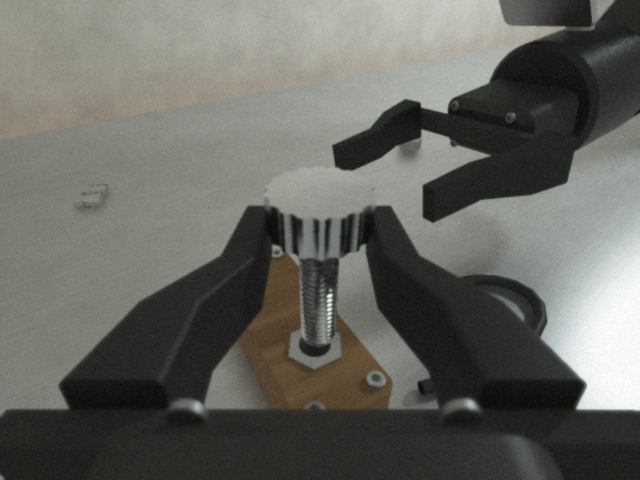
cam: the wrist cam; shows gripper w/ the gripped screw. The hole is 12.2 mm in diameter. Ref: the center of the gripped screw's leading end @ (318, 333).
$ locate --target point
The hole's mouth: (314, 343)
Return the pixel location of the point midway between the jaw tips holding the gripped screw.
(319, 230)
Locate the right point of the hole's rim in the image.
(331, 344)
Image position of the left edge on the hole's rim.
(298, 343)
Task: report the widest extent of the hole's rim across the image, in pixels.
32
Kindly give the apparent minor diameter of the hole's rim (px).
25
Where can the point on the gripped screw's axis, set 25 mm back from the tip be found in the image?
(319, 277)
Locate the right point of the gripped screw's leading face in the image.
(335, 333)
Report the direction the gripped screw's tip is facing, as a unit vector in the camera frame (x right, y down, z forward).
[0.00, 0.81, 0.59]
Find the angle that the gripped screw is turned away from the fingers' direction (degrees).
84
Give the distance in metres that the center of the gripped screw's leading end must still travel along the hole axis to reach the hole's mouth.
0.014 m
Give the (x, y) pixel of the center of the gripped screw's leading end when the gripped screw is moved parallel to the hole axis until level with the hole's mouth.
(318, 359)
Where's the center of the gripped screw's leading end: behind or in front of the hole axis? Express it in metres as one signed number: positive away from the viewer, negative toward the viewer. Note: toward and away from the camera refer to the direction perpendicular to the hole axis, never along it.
-0.007
